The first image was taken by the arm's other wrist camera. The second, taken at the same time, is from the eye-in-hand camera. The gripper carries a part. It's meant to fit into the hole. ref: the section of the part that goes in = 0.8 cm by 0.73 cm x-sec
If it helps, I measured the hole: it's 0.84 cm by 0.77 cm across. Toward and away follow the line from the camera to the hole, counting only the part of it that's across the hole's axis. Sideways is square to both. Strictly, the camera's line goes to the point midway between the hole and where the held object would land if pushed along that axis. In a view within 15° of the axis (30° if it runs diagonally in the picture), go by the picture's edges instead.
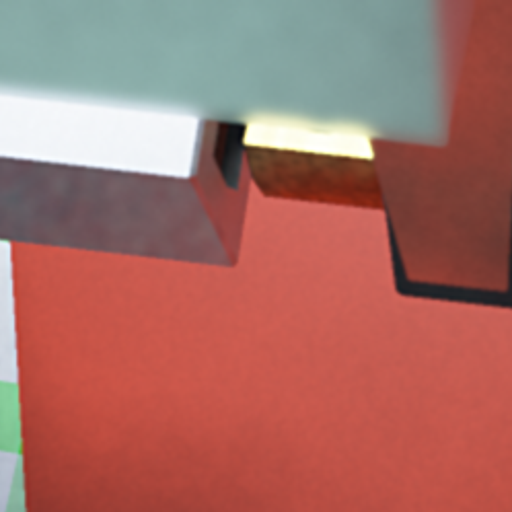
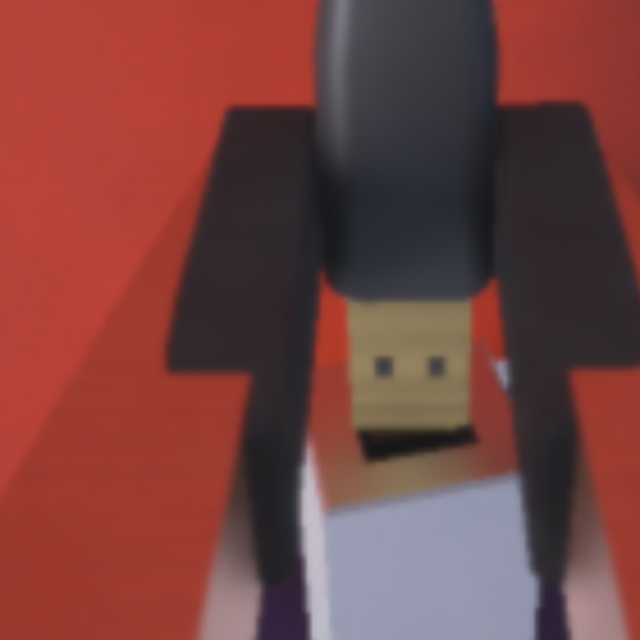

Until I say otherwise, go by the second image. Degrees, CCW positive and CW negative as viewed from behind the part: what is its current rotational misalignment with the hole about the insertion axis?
-13°
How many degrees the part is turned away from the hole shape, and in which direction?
13° clockwise
